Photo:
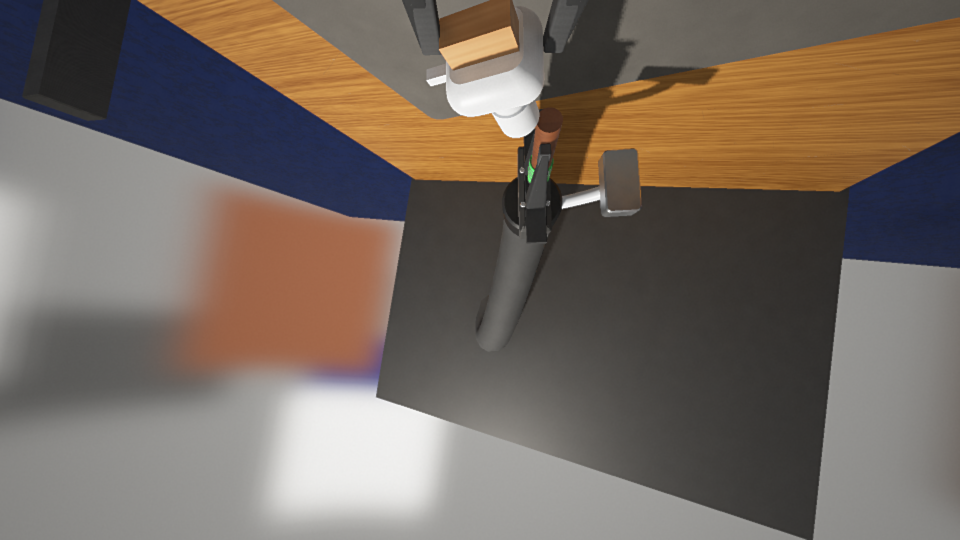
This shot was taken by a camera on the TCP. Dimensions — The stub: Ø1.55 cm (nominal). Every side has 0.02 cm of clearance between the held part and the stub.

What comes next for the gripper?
Swing the held part's tail end 16° to the right, pivoting on its leading end. Move the held part 16.3 mm to the right and 15.3 mm away from the viewer. Then slide it straight on.
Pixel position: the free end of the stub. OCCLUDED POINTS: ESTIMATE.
(549,120)
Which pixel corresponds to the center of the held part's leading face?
(519,118)
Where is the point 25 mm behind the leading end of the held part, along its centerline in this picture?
(505,88)
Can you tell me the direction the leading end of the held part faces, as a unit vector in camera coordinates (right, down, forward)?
[0.37, 0.12, 0.92]
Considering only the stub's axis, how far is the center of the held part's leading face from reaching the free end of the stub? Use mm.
28.7 mm
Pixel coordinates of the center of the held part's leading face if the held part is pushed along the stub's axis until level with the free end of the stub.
(519,143)
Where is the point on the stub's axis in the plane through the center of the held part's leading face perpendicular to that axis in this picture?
(555,91)
